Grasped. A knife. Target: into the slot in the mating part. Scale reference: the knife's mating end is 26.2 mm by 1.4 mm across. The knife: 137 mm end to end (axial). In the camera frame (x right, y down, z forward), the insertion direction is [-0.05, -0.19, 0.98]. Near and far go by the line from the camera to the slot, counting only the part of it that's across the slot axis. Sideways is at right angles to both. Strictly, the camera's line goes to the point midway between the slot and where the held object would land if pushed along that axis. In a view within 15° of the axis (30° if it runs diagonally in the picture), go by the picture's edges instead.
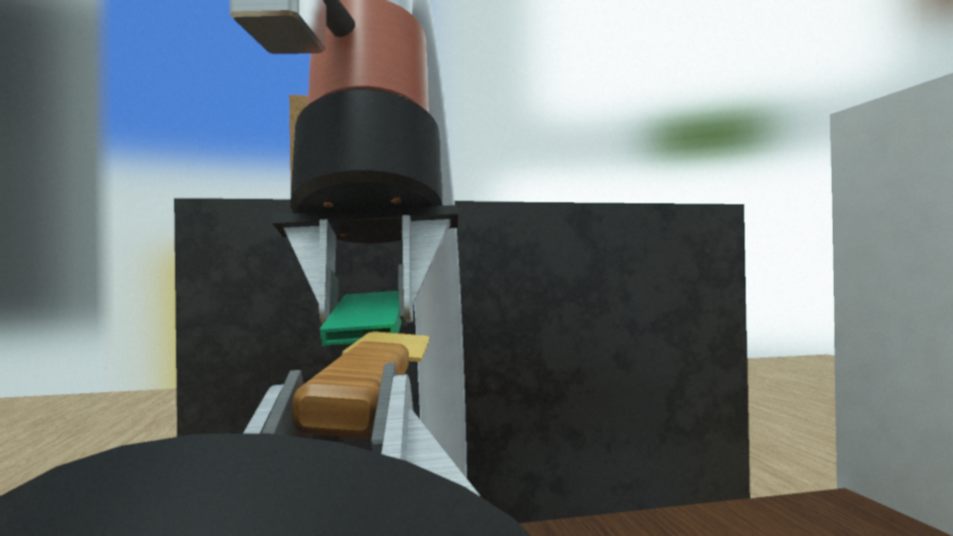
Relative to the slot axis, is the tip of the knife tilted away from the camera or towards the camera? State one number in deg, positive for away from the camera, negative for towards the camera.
10.3
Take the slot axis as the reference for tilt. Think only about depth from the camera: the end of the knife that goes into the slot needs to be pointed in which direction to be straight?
Toward the camera
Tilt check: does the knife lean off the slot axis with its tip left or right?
Right
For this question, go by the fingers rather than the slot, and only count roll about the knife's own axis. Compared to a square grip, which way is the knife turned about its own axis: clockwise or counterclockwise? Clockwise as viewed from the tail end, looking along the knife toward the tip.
Clockwise
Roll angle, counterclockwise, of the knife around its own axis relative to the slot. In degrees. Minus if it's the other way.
-8.8
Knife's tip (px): (400, 334)
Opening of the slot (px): (358, 334)
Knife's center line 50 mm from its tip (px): (387, 350)
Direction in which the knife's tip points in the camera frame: [-0.04, 0.00, 1.00]
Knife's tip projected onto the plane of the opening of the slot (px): (400, 334)
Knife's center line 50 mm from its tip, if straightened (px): (389, 378)
